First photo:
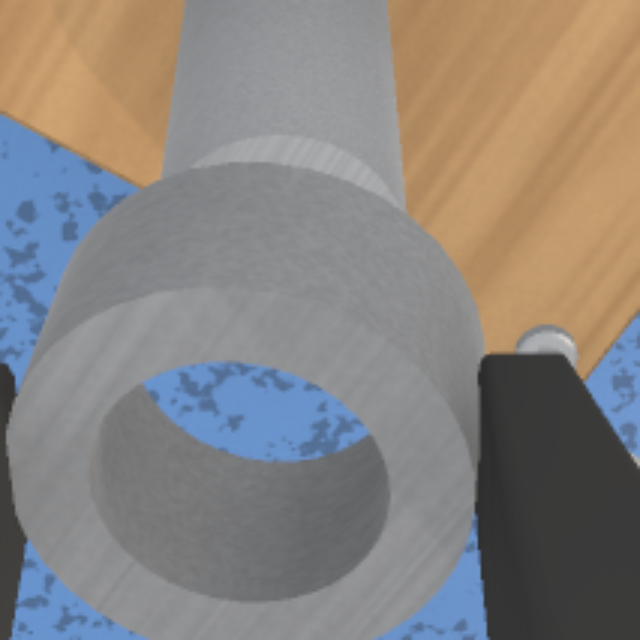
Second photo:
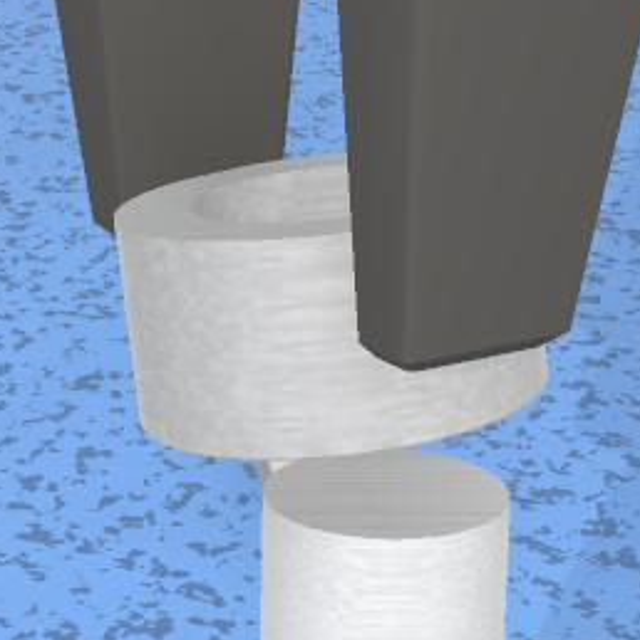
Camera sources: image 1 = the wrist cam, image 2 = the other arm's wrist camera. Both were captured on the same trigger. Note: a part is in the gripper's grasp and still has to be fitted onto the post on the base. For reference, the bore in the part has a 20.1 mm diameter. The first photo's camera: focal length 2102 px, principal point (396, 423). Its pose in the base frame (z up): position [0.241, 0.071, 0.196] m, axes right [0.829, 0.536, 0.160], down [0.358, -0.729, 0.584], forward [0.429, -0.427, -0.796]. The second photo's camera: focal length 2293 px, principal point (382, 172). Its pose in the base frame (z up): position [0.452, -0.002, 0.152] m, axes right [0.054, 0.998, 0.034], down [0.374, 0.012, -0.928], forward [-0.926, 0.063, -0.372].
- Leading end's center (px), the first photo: (269, 350)
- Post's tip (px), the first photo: (281, 253)
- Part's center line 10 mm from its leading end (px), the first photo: (250, 433)
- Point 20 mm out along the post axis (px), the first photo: (278, 391)
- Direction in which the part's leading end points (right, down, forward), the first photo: [0.08, -0.59, 0.80]
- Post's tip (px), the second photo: (386, 491)
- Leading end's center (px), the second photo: (344, 395)
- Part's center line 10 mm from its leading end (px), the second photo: (330, 268)
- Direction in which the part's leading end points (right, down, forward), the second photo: [0.10, 0.98, 0.19]
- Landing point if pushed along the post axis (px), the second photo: (342, 497)
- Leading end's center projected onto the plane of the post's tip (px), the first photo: (270, 296)
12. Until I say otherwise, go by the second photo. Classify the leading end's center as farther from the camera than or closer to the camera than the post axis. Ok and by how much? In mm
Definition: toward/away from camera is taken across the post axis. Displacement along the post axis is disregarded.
1.4 mm closer
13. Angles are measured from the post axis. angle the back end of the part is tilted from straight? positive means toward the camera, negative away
-3°
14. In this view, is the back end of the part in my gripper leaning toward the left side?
Yes
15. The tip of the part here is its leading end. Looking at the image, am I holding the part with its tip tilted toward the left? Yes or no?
No
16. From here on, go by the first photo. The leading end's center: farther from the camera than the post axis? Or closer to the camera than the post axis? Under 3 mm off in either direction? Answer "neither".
Farther
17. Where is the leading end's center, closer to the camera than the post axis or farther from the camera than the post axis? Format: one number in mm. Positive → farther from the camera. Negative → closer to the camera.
3.6
